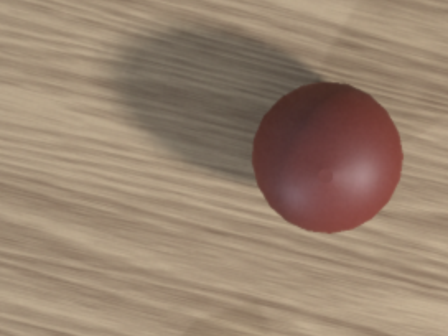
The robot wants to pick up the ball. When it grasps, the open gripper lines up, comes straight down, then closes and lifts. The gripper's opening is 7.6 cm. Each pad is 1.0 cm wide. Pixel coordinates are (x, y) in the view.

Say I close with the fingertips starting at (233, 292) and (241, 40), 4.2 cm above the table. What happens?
The fingers miss it, and close on air.
